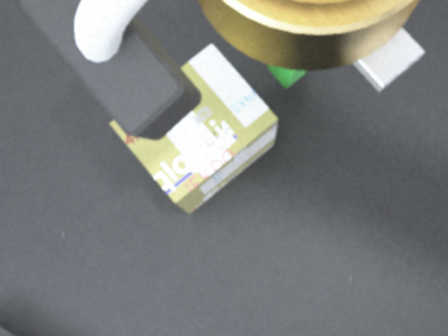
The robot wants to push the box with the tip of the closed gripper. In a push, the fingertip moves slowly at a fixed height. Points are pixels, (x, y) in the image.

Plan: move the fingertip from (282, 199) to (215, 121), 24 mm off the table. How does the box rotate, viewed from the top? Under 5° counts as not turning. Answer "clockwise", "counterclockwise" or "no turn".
counterclockwise
